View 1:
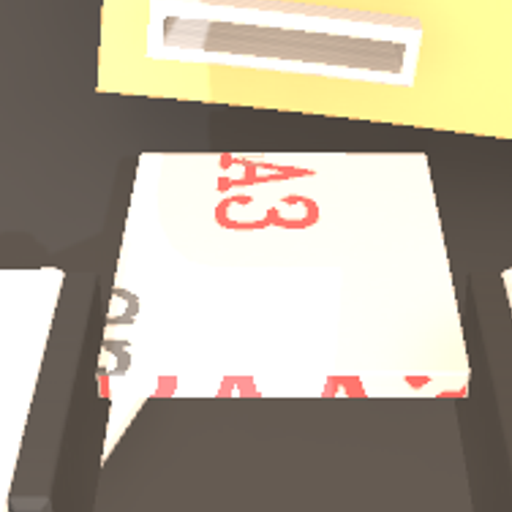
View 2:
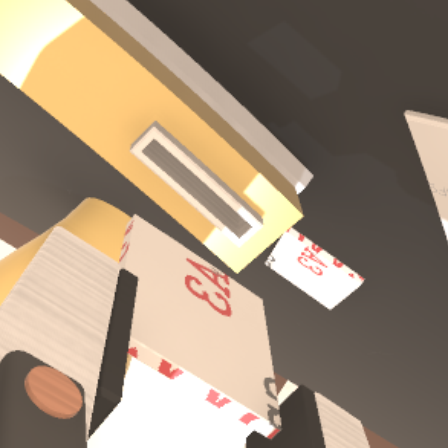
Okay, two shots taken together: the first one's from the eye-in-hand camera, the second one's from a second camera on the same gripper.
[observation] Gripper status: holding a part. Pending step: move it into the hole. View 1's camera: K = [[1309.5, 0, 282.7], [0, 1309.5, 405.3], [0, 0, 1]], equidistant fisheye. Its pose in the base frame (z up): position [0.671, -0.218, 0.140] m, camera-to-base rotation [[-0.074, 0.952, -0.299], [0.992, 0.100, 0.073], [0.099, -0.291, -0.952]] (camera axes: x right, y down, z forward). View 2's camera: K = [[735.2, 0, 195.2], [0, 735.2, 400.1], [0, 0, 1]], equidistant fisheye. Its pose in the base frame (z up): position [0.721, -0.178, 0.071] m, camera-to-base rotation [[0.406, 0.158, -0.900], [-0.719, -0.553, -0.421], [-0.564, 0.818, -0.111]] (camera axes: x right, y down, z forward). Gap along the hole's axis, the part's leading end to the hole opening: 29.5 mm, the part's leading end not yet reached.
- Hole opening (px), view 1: (283, 44)
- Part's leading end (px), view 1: (283, 163)
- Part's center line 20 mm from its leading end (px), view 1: (283, 287)
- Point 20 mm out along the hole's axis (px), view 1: (284, 119)
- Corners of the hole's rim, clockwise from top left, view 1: (164, 15), (406, 43), (401, 74), (161, 46)
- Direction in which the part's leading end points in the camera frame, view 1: [0.00, -0.60, 0.80]
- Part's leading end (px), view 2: (196, 262)
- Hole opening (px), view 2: (198, 189)
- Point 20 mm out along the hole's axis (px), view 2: (197, 234)
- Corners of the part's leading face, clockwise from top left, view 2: (135, 213), (262, 299), (253, 308), (126, 223)
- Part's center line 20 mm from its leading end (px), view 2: (196, 331)
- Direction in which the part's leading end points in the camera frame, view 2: [0.00, -0.60, 0.80]
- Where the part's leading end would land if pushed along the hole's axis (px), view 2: (198, 190)
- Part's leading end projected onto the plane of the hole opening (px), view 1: (283, 42)

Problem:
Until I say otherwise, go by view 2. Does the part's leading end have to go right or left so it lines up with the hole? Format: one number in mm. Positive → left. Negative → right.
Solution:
0.0

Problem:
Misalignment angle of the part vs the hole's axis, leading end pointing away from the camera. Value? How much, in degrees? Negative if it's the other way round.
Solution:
1

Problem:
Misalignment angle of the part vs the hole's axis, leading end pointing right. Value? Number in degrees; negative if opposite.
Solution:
-1

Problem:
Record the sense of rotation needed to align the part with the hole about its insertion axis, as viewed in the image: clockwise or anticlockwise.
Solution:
clockwise
